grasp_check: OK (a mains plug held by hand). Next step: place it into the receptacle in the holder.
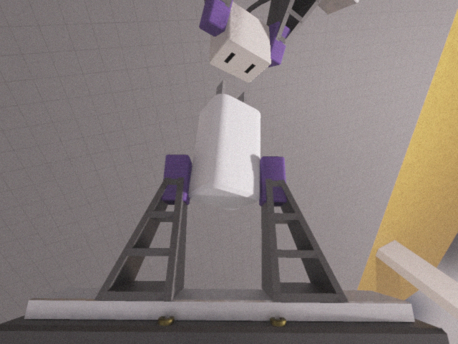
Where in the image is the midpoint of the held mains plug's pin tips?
(231, 89)

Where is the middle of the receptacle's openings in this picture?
(240, 63)

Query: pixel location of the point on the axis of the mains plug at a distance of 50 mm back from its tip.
(224, 178)

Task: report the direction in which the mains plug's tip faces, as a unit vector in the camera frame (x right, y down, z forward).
[0.06, -0.90, 0.43]

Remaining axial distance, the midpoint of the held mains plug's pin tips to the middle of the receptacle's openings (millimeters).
11.5 mm

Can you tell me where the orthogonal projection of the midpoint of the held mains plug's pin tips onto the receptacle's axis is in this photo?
(240, 82)

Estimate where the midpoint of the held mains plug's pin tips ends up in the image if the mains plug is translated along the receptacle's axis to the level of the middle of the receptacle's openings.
(232, 71)

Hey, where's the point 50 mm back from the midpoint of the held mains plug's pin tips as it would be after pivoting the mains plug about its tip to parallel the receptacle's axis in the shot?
(230, 184)

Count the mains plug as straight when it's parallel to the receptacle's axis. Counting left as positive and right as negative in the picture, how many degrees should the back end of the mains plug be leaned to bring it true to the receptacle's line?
-3°

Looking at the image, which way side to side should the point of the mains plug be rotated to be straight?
Left

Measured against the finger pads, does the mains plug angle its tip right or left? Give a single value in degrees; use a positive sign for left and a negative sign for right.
-3

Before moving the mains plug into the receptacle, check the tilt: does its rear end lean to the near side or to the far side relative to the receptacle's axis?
Near side

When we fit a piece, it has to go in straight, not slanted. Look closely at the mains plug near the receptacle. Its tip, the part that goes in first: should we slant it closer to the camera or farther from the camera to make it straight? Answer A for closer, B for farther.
A

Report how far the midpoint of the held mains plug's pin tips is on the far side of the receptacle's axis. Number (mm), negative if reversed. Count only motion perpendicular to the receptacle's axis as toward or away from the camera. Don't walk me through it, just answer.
5.2

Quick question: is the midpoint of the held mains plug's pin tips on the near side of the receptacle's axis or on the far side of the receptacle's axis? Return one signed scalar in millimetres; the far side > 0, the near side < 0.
5.2

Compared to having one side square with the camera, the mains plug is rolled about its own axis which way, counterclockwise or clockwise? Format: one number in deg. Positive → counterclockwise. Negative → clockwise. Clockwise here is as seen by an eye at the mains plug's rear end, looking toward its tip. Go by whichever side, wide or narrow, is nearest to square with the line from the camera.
-30

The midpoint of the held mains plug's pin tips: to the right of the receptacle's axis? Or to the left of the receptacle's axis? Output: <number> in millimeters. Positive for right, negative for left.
-4.1

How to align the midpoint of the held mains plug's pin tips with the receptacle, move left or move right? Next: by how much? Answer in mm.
Right, 4.1 mm

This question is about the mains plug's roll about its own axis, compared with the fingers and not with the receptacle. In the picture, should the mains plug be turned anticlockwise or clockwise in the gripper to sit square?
anticlockwise
